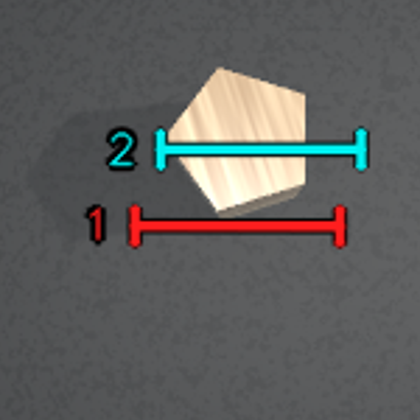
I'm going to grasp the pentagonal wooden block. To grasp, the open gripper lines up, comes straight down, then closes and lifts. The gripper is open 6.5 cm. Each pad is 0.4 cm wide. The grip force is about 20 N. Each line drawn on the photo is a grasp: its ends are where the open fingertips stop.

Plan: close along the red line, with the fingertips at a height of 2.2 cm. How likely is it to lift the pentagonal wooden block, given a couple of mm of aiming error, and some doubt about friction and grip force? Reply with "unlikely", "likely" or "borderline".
unlikely
